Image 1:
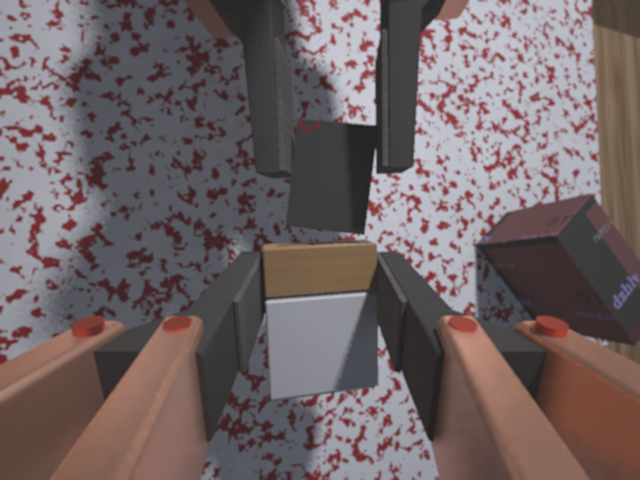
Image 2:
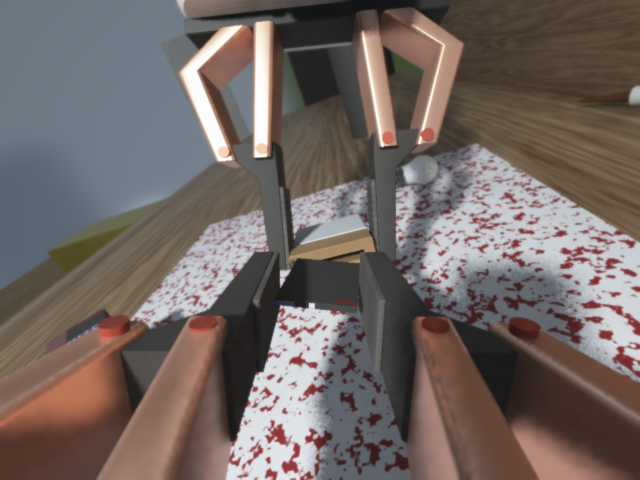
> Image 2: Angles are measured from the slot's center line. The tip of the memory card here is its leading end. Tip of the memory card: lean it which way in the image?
Left
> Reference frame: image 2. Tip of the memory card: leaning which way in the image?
Right
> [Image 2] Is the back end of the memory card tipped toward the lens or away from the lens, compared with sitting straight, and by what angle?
Away from the lens, 2°
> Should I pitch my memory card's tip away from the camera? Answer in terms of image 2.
Yes.
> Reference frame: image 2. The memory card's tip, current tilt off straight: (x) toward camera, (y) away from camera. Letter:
x
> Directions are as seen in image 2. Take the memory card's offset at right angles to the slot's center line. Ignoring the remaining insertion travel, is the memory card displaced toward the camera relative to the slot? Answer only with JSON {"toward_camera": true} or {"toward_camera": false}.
{"toward_camera": true}
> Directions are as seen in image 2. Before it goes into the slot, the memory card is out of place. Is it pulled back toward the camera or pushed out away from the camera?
Pulled back
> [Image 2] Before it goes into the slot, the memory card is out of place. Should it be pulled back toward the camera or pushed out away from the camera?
Pushed out
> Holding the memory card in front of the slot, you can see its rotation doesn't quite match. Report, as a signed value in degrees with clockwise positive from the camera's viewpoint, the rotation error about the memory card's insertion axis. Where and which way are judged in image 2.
+17 degrees
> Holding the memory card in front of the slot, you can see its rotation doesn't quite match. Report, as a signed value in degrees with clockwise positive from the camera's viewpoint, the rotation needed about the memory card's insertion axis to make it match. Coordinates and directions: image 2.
-17 degrees
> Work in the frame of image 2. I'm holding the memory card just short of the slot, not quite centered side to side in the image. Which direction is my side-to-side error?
Leftward.
